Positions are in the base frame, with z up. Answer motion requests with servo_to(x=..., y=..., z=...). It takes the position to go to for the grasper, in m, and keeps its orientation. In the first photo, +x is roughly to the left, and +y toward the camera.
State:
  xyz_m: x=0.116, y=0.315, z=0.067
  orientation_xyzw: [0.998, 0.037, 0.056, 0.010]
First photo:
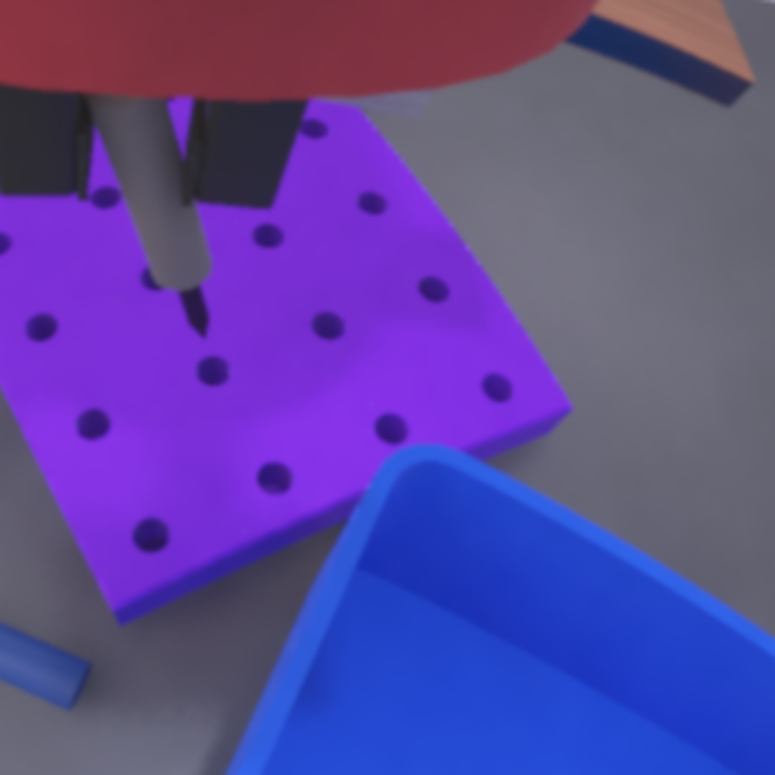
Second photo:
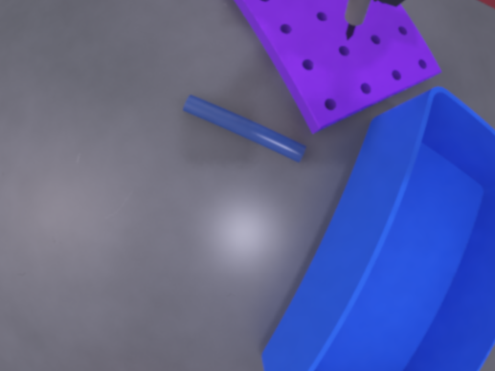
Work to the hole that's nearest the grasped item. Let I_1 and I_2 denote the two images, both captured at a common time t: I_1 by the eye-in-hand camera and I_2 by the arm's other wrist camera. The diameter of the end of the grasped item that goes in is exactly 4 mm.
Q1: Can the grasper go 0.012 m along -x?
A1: servo_to(x=0.104, y=0.315, z=0.067)
